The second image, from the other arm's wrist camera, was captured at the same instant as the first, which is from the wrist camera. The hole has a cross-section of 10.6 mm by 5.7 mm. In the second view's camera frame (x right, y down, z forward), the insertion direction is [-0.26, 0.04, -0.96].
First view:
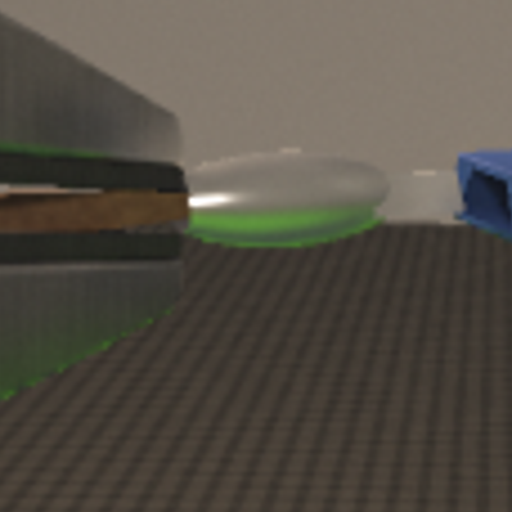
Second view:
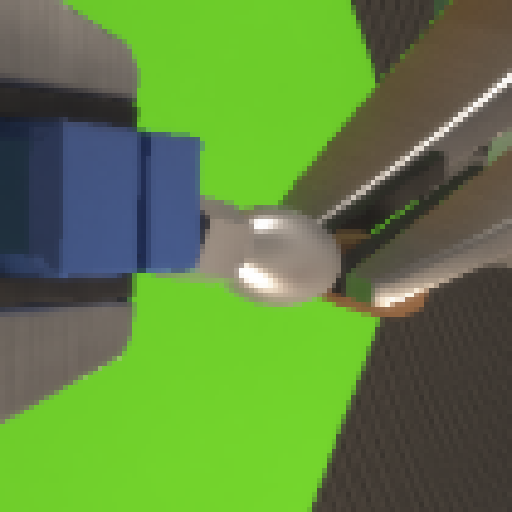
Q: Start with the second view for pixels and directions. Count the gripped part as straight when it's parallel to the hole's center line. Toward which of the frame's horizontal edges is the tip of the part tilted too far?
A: Toward the top edge

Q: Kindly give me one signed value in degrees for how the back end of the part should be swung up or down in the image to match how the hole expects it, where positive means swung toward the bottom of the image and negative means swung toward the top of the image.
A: -6°

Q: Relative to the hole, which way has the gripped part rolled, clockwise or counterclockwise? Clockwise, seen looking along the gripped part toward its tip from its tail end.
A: Counterclockwise

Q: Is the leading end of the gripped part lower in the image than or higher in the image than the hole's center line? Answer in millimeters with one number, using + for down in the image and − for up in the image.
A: +3.6

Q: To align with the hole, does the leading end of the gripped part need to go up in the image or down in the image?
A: Up

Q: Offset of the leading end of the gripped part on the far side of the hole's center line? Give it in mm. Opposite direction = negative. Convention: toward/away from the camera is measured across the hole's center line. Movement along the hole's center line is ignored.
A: -0.2

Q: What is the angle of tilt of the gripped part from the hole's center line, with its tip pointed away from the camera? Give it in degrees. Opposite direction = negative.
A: 0

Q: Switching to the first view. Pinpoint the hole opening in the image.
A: x=487, y=198

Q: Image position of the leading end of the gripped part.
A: x=445, y=191

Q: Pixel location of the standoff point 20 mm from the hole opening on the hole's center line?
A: x=338, y=212

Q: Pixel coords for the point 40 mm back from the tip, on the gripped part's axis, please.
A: x=91, y=209

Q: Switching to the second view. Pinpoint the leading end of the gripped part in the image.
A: x=184, y=239

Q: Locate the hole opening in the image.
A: x=165, y=202

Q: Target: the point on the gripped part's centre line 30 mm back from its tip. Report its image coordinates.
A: x=315, y=264

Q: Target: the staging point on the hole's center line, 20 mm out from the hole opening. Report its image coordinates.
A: x=262, y=206

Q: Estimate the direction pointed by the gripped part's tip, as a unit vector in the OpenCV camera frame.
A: [-0.26, -0.07, -0.96]

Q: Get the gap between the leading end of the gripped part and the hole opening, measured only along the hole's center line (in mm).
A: 3.4 mm

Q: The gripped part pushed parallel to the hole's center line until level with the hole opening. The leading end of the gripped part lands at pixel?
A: x=166, y=239

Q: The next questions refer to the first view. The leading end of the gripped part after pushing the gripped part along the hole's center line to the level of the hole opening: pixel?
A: x=468, y=189
